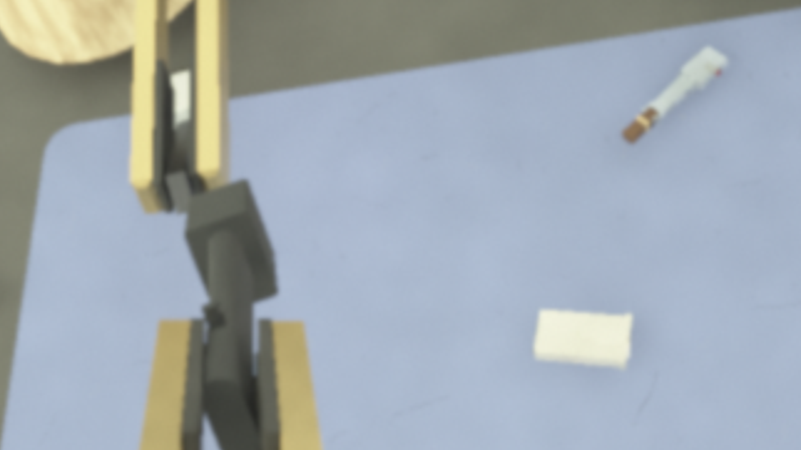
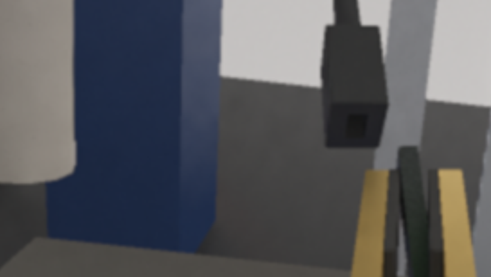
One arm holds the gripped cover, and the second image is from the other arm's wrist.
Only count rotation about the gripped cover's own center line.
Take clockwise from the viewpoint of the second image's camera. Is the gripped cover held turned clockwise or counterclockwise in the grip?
Clockwise
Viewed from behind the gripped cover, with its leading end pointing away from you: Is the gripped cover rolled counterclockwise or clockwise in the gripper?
Counterclockwise
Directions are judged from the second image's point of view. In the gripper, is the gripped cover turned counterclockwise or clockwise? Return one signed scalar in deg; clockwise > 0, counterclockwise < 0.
20
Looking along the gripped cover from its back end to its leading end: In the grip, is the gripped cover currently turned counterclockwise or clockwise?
Counterclockwise
